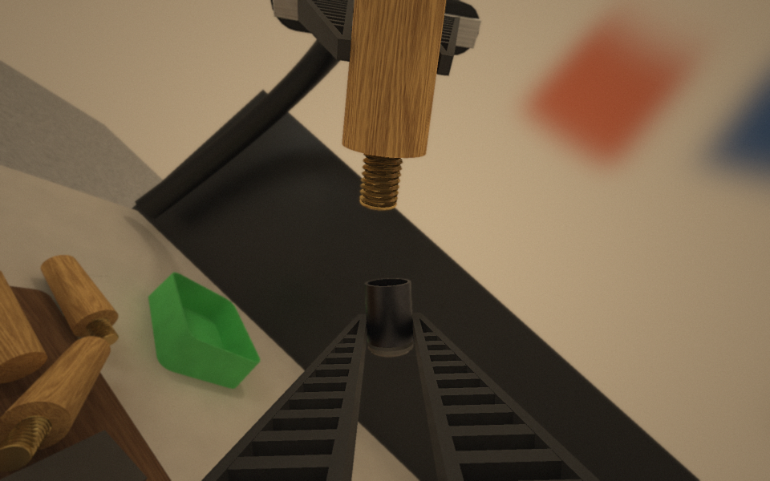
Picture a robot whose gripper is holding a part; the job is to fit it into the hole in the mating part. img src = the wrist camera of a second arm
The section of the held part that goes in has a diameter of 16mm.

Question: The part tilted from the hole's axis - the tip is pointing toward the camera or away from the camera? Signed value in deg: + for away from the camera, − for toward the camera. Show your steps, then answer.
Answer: If it were straight, the part would be seen about 94° from end-on
It's seen about 70° from end-on
Its rear end leans 94 - 70 = 24° toward the camera, so its tip points away from the camera
=> 24

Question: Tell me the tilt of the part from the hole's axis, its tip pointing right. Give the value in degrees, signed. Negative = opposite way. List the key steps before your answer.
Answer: Tip at (378, 203)
50 mm back along its center line: (393, 67)
If it were straight, that would be at (372, 80)
The difference has a component of 20.2 px right
At about 2.66 px/mm, that's 20.2 / 2.66 = 7.6 mm
Its rear end leans asin(7.6 / 50) = 9° that way, so its tip points left
=> -9
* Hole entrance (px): (387, 282)
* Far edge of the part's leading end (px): (379, 198)
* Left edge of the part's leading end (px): (360, 202)
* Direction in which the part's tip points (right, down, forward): [-0.11, 0.89, 0.45]
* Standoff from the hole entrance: 32.5 mm
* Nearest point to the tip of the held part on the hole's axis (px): (383, 203)
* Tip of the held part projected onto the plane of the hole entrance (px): (381, 281)
